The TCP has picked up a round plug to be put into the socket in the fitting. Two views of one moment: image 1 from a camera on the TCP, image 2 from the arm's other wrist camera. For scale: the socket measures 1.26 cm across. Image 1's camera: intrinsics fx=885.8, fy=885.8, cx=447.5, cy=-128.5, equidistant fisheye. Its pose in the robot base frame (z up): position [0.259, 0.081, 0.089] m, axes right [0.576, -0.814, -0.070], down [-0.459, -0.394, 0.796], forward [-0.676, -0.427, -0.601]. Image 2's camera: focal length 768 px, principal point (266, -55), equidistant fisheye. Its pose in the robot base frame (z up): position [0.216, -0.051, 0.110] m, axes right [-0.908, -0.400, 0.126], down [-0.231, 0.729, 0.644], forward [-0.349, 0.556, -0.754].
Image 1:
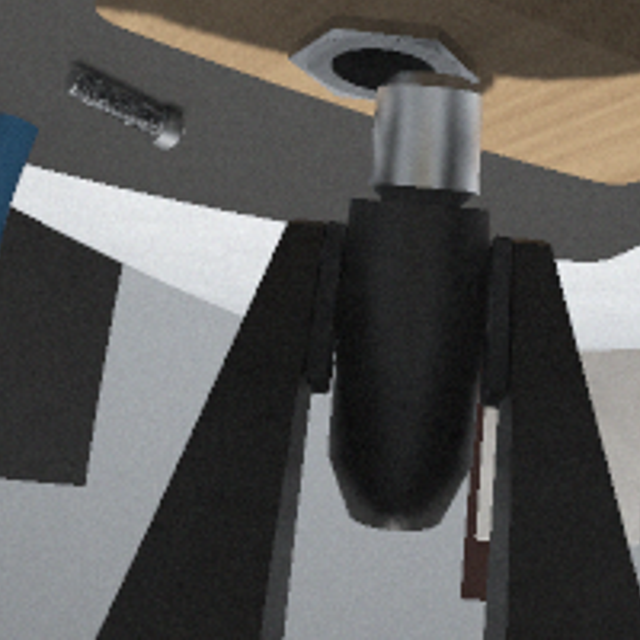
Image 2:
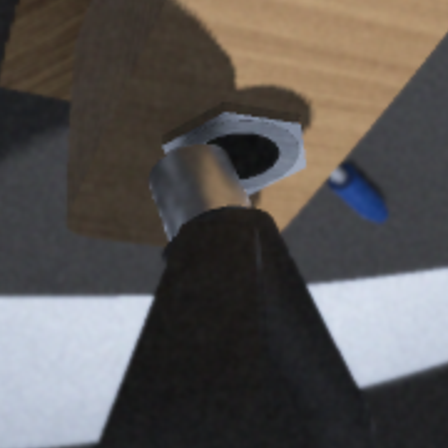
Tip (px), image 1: (432, 78)
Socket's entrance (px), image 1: (383, 71)
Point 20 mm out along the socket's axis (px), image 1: (364, 234)
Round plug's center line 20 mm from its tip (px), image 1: (416, 259)
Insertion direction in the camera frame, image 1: [0.07, -0.80, 0.60]
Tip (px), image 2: (185, 162)
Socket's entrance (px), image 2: (236, 157)
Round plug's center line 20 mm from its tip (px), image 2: (236, 282)
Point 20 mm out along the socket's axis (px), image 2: (252, 280)
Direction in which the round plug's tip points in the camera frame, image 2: [-0.37, -0.57, 0.73]
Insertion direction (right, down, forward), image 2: [-0.13, -0.64, 0.75]
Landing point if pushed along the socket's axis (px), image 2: (183, 143)
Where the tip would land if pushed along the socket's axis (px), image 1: (434, 52)

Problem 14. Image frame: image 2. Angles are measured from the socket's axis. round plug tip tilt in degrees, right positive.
-15

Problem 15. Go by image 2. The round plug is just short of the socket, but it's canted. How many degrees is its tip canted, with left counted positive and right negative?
+15°

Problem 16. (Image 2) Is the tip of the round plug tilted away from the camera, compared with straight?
Yes

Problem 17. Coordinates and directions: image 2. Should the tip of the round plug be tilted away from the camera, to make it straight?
No

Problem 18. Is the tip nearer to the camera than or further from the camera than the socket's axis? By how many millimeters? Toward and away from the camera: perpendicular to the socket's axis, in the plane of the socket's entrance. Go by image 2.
Nearer, 5 mm

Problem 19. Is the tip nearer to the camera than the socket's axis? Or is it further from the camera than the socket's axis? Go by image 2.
Nearer

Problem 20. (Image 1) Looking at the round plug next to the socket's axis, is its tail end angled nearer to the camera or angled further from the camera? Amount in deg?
Further, 15 deg

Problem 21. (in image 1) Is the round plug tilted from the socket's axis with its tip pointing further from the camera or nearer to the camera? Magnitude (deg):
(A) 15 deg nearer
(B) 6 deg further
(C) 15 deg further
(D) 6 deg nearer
A
